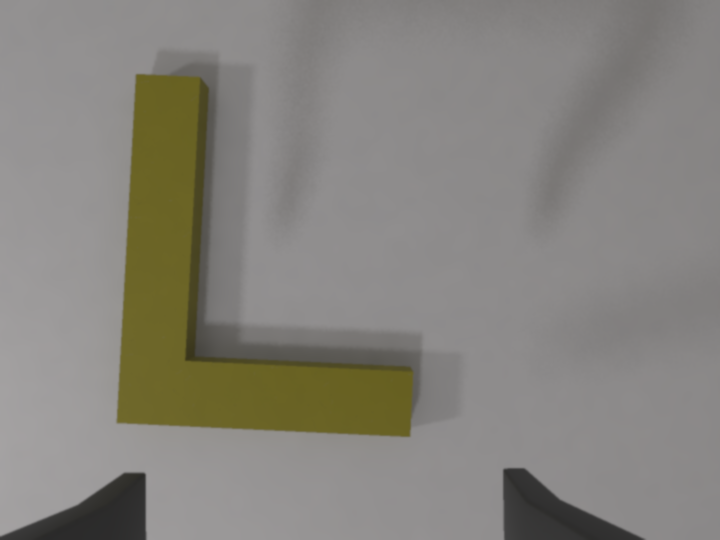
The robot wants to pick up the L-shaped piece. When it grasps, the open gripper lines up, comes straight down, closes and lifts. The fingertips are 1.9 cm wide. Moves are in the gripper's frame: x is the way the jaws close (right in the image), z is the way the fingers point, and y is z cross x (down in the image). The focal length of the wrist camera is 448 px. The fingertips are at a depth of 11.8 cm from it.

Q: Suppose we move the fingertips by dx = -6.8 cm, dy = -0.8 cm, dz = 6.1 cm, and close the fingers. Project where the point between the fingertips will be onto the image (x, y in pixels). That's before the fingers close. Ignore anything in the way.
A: (165, 409)

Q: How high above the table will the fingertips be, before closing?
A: 0.4 cm

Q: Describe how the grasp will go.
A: A finger hits the L-shaped piece on the way in.
